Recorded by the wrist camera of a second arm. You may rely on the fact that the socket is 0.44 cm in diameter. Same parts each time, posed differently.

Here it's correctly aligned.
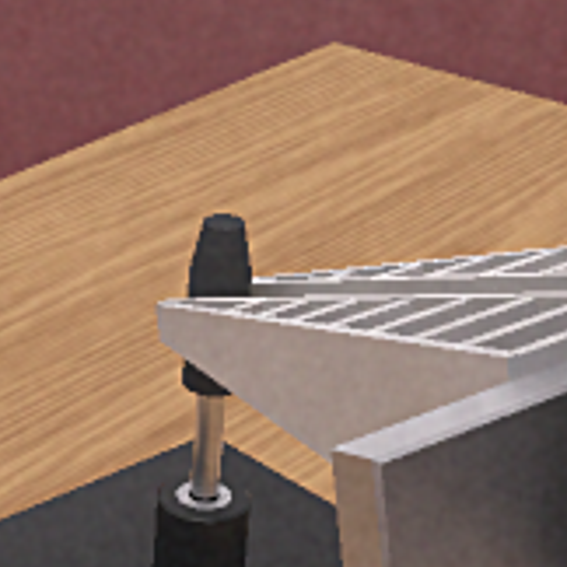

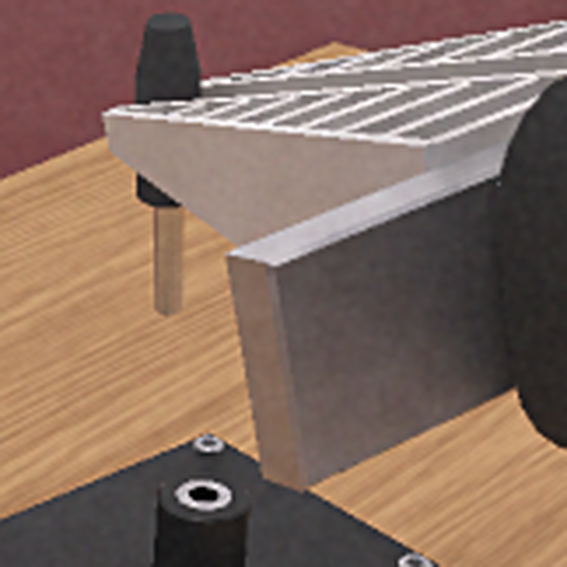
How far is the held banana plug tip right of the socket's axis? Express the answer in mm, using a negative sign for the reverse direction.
-6.6
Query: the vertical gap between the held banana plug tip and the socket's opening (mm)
27.0 mm

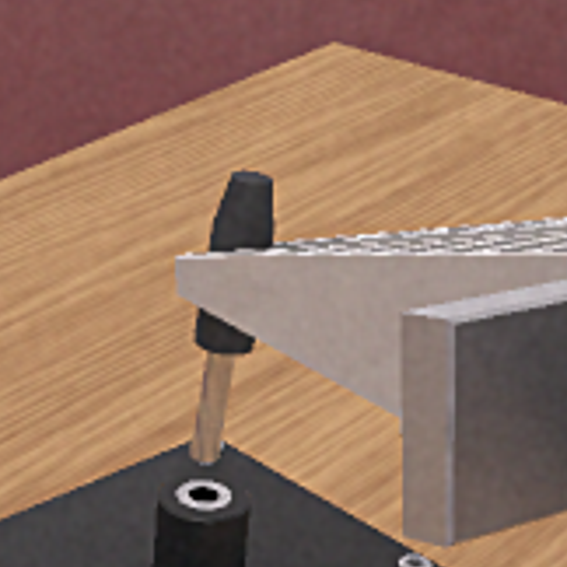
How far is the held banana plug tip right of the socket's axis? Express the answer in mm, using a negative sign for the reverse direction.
-0.5
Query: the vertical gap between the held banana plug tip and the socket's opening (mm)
4.8 mm

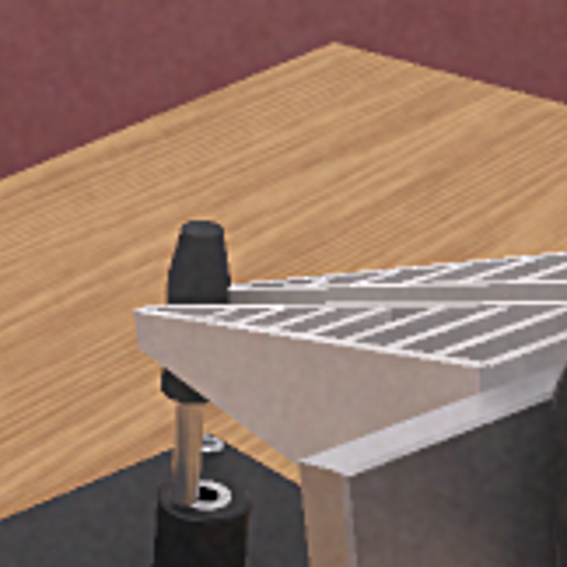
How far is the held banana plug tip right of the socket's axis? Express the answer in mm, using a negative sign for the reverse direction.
-2.7
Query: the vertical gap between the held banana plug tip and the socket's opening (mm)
0.1 mm

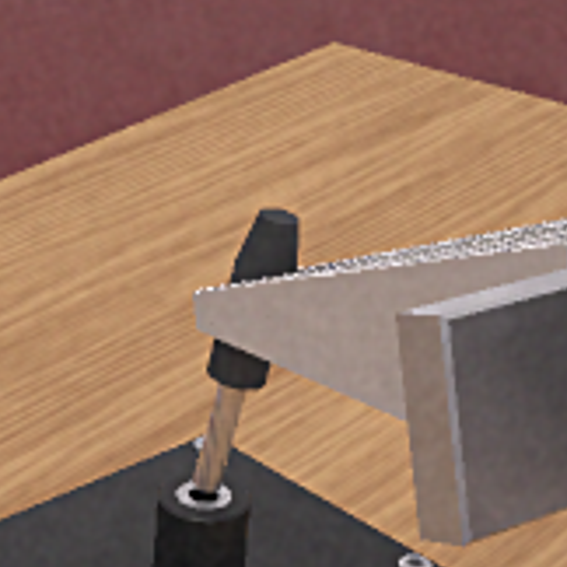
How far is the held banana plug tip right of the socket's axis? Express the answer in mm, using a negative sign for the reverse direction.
0.1
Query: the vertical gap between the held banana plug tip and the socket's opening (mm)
1.2 mm

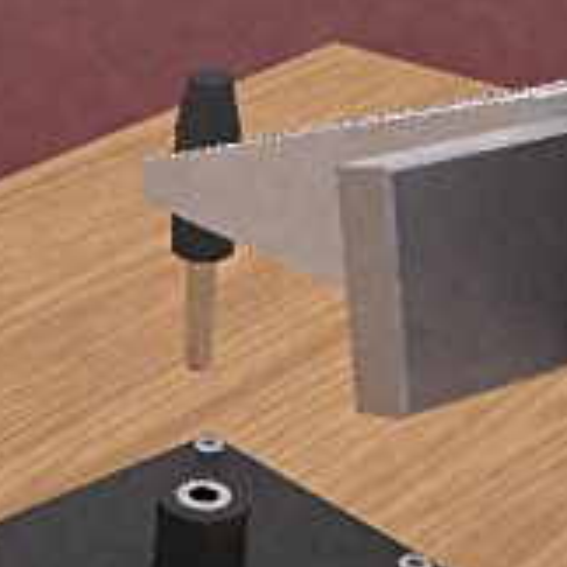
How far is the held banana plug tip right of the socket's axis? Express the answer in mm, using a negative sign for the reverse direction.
-2.1
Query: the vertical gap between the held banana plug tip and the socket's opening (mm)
21.2 mm

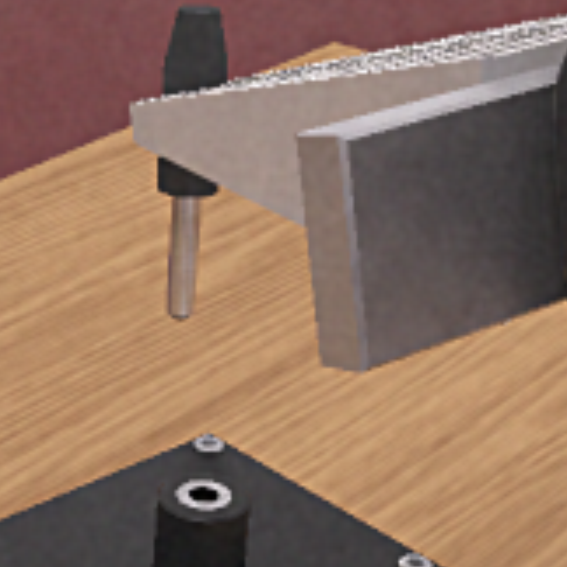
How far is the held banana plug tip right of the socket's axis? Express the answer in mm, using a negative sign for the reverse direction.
-5.0
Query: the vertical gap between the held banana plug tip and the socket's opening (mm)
25.6 mm

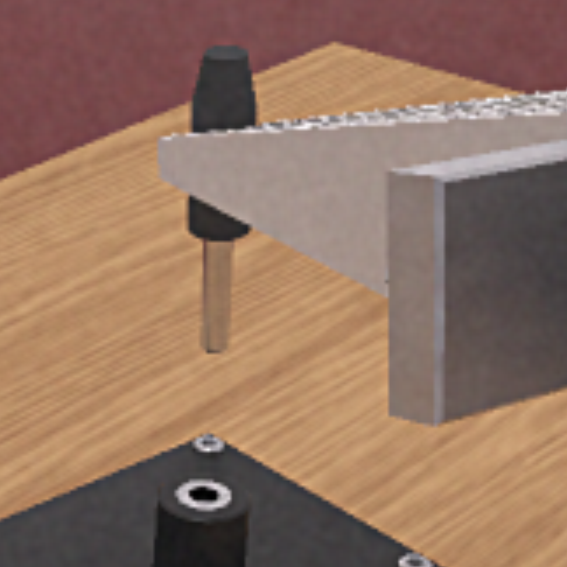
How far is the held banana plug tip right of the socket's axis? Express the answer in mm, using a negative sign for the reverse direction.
0.0
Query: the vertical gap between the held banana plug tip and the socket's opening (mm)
23.2 mm
